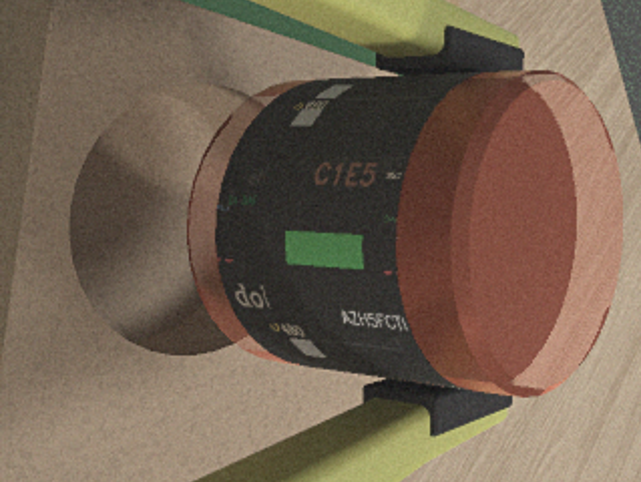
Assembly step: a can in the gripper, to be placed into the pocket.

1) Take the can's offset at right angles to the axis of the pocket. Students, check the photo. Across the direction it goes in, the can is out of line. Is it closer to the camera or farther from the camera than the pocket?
Closer

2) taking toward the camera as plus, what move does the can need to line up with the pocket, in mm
-2.0 mm

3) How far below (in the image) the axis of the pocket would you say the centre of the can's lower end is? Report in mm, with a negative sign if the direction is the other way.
-0.8

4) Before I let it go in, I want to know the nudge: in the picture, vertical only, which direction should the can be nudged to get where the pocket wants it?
Down

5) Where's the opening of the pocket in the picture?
(209, 218)

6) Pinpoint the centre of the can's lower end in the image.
(306, 219)

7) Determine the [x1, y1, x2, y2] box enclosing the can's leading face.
[189, 90, 394, 351]

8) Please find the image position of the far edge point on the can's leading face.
(394, 224)

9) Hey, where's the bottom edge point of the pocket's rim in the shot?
(196, 354)

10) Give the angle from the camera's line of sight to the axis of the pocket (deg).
39°

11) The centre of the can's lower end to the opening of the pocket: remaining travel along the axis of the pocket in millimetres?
32.9 mm

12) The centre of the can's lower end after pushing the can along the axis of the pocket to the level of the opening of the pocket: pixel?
(202, 214)
